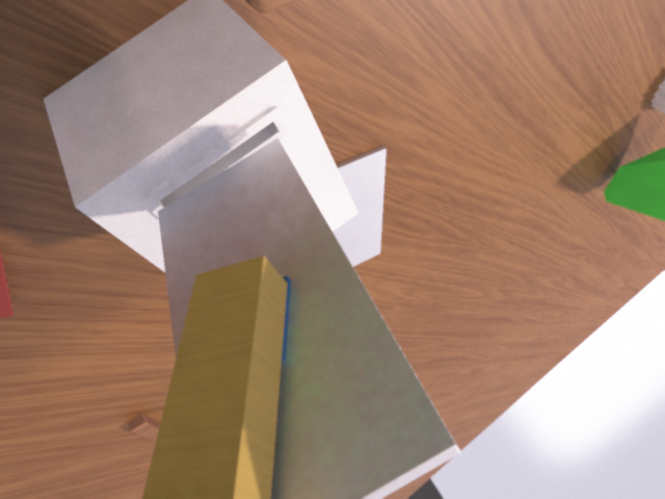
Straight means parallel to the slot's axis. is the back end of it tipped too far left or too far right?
left
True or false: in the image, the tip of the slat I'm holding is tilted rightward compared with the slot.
True
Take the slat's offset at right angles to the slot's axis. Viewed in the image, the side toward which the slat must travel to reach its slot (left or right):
Right
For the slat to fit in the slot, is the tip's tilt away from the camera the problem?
Yes
